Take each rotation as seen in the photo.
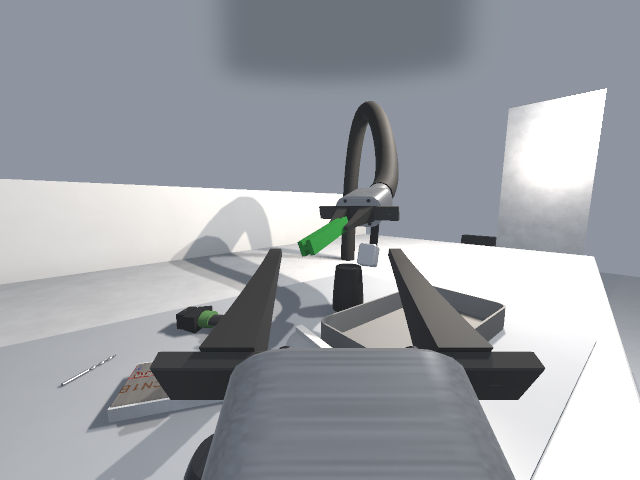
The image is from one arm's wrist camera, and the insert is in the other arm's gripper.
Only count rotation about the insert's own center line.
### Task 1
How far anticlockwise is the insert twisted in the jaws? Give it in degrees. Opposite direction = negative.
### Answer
+13.6
